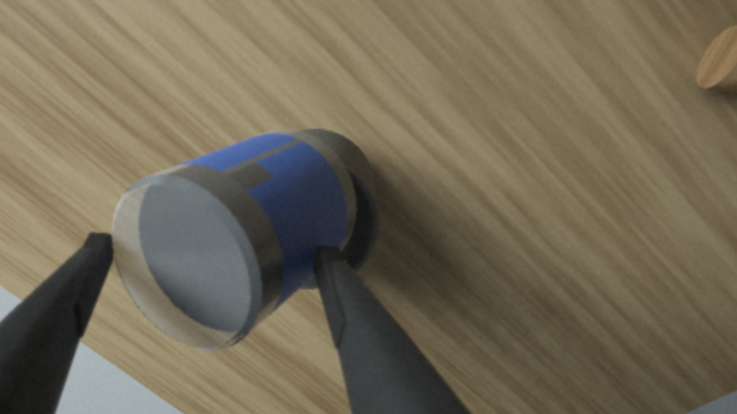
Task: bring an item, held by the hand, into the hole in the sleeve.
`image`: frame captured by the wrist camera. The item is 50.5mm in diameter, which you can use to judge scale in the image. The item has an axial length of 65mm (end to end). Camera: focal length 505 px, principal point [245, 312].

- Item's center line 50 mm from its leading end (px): [210, 251]
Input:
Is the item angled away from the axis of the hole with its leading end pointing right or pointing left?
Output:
Right
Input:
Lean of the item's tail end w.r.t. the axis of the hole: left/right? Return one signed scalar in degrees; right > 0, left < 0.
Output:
-22
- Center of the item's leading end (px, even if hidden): [291, 201]
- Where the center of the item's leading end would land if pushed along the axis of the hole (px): [294, 191]
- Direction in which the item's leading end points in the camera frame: [0.54, -0.44, 0.72]
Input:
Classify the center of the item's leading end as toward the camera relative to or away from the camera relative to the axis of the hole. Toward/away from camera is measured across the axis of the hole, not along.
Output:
Toward
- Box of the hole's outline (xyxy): [240, 162, 373, 285]
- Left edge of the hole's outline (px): [241, 214]
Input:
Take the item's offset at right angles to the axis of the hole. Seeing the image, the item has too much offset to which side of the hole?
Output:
The left
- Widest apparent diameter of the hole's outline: 133 px
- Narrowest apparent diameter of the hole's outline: 122 px
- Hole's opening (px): [305, 228]
